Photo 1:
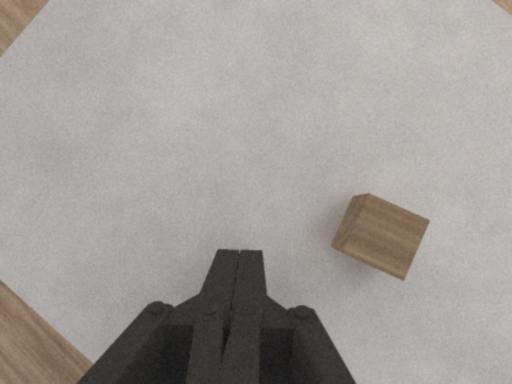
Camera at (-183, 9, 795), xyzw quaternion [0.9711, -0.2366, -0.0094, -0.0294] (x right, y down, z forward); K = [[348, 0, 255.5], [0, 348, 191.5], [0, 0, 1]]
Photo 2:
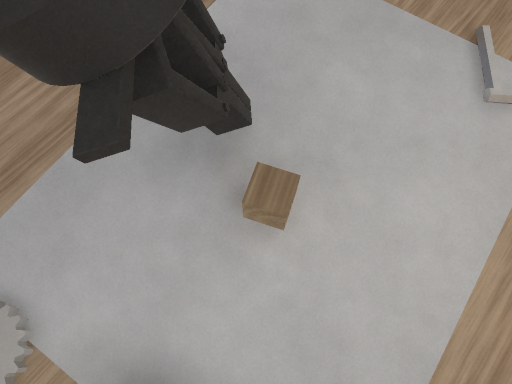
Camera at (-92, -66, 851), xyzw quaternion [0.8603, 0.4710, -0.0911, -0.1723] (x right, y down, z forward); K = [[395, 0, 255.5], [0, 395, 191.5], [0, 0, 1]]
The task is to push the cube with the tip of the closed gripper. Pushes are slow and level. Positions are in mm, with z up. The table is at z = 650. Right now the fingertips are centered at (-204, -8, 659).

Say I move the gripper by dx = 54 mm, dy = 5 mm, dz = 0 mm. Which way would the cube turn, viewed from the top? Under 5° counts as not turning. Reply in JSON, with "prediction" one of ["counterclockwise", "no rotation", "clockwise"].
{"prediction": "clockwise"}

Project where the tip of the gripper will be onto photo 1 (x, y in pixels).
(357, 200)

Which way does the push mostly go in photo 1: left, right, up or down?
right

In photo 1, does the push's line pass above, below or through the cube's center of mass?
Above it
